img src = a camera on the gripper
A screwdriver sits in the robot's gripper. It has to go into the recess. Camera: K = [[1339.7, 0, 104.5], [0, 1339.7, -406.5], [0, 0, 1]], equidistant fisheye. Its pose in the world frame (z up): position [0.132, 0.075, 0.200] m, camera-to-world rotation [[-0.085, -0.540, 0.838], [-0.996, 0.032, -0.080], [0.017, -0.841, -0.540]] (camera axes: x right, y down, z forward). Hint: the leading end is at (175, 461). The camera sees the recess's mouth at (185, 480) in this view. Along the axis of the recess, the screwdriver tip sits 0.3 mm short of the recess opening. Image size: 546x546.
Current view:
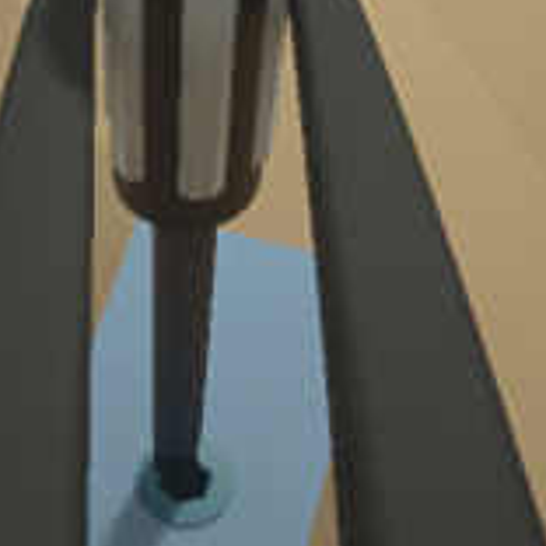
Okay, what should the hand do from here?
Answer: Tilt the screwdriver's back end 3 degrees right, pivoting on its leading end. Roll it 17 degrees clockwise, as seen from its back end. Move the screwdriver 2 mm right and 3 mm towards the camera. Then slide it straight in.

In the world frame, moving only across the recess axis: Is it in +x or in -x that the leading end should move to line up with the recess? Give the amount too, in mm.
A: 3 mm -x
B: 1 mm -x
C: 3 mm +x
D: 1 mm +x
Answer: A

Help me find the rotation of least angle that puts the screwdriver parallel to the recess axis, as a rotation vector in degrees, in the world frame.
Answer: [2, -2, 0]

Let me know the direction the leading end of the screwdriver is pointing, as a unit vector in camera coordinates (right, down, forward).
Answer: [0.03, 0.86, 0.52]

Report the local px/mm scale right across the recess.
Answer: 7.1

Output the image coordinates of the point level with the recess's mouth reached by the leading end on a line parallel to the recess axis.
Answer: (175, 462)
